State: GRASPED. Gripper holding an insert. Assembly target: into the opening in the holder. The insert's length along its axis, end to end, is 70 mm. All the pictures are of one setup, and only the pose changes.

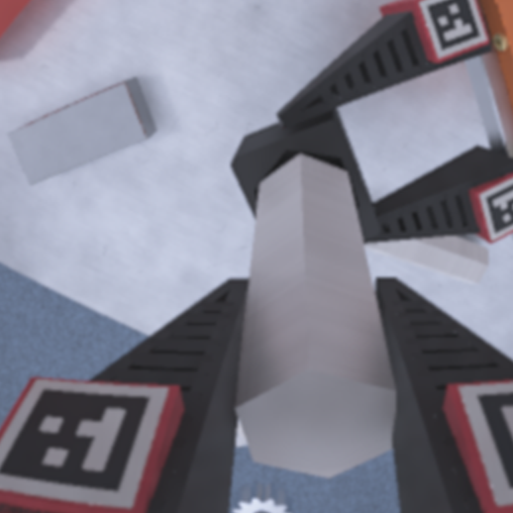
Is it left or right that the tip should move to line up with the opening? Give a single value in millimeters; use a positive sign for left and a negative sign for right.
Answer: 0.0
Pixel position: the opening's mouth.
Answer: (306, 197)
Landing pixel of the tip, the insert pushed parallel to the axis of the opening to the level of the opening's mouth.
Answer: (306, 197)
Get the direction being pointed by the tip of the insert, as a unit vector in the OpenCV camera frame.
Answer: [-0.05, -0.51, 0.86]

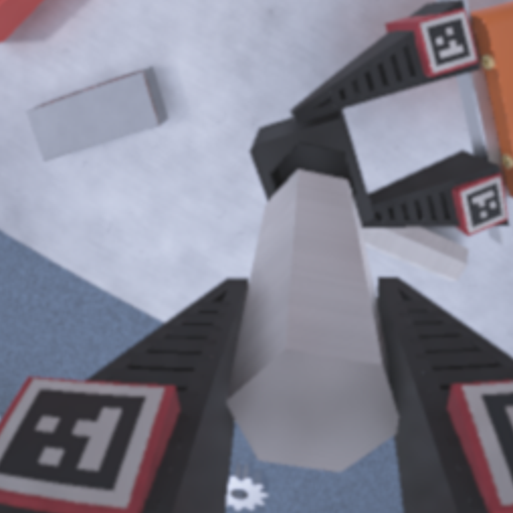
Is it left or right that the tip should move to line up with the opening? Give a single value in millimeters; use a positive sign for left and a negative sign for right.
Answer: 0.1
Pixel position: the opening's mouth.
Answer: (312, 183)
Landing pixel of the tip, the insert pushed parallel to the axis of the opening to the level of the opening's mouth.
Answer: (313, 182)
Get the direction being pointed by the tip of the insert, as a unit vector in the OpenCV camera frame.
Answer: [-0.01, -0.43, 0.90]
